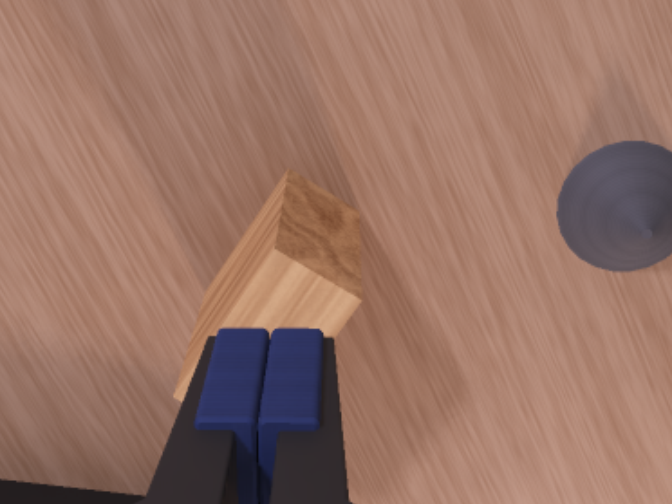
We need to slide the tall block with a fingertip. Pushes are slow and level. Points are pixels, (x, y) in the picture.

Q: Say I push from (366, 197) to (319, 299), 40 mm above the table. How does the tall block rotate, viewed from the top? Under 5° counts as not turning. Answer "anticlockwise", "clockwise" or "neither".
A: clockwise
